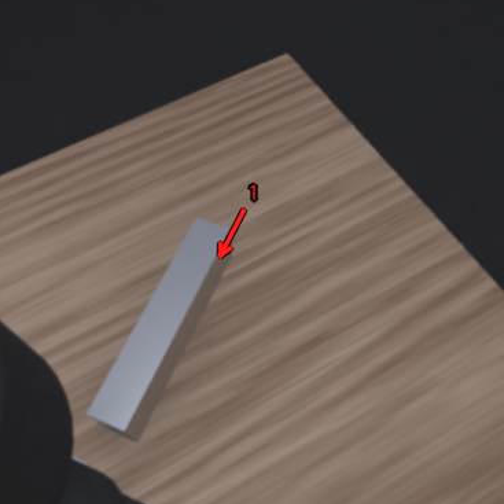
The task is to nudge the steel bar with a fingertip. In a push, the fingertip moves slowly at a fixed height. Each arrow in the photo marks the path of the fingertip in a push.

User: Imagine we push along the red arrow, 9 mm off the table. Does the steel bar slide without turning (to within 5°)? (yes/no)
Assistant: yes
